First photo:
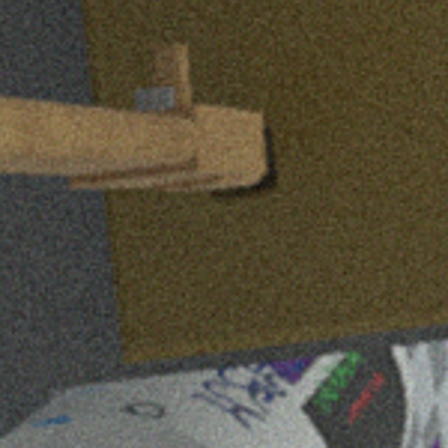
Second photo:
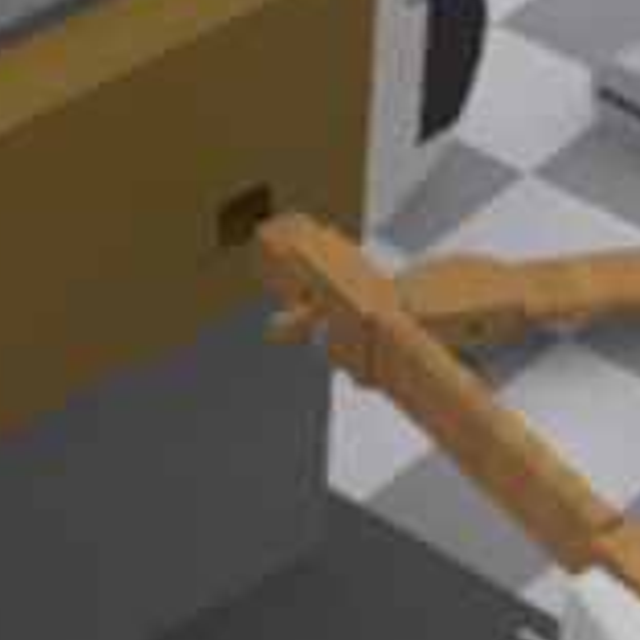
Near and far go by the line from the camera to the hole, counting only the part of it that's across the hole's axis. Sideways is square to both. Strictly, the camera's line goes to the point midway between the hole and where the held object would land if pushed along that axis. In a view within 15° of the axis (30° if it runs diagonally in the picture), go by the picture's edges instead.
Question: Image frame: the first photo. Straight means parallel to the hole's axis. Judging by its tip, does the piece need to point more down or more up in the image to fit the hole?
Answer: up
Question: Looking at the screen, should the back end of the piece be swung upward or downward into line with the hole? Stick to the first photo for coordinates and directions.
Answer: downward
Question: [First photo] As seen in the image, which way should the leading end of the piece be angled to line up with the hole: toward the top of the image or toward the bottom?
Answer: top
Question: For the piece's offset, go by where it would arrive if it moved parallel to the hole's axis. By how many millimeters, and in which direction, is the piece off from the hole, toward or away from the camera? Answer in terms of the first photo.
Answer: 1.9 mm toward the camera
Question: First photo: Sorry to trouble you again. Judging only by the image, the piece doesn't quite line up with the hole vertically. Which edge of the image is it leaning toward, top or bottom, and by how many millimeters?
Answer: Top, 0.8 mm
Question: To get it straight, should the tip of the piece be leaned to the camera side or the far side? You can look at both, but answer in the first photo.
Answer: Lean it 4° to the camera side.
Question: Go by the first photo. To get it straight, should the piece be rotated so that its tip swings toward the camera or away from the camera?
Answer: Toward the camera
